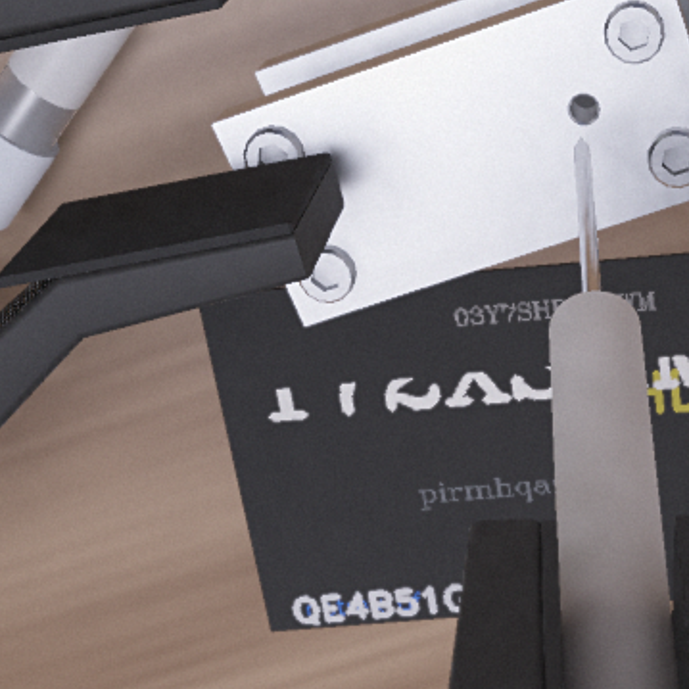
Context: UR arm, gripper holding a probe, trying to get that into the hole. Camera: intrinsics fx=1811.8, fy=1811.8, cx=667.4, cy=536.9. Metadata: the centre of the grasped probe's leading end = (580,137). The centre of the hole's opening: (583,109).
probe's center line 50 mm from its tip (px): (600,408)
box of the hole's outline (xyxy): [570, 95, 597, 123]
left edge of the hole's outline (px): (570,109)
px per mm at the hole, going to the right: 8.7
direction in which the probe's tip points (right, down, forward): [-0.07, -0.65, 0.75]
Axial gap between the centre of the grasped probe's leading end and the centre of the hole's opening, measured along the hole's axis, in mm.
Unclear when looking along the axis: probably 0 to 16 mm. A side view would help.
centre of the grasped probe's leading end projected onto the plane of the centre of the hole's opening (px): (583,117)
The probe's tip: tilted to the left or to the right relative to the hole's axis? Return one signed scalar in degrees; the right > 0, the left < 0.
-4.0
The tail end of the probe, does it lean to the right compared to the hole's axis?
yes
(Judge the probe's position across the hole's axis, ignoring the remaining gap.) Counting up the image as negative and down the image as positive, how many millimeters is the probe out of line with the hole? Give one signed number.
+1 mm
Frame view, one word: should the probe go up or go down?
up
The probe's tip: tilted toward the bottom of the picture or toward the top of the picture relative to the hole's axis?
up
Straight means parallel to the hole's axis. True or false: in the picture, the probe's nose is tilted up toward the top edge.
True
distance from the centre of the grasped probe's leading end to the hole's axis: 1 mm
